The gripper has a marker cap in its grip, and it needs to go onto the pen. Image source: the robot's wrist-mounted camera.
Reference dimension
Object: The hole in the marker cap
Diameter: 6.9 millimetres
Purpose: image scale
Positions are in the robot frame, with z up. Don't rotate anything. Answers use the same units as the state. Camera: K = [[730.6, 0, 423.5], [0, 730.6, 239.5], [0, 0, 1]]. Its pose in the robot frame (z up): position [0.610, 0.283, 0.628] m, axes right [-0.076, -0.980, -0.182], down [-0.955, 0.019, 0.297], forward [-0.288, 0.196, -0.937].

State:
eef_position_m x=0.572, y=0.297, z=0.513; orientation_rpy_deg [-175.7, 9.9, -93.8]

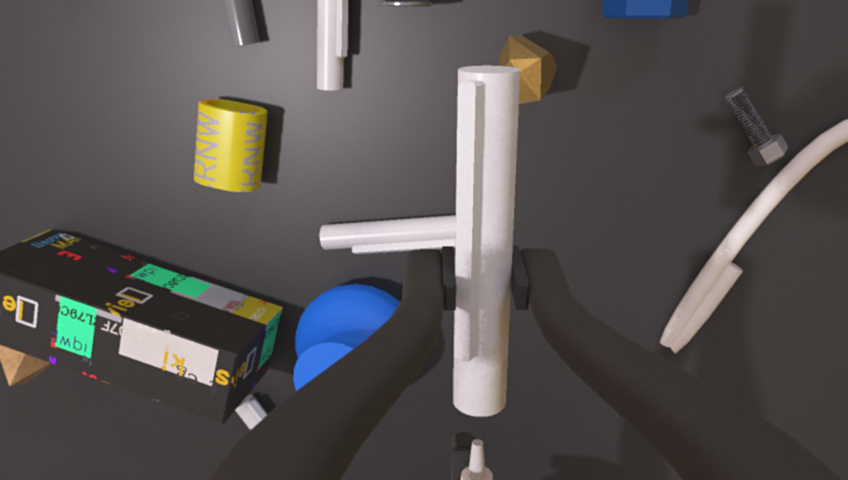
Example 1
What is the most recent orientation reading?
[-175.7, 9.9, -93.8]
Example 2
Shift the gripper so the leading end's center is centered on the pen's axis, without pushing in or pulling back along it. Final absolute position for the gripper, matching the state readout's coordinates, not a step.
x=0.572, y=0.297, z=0.513
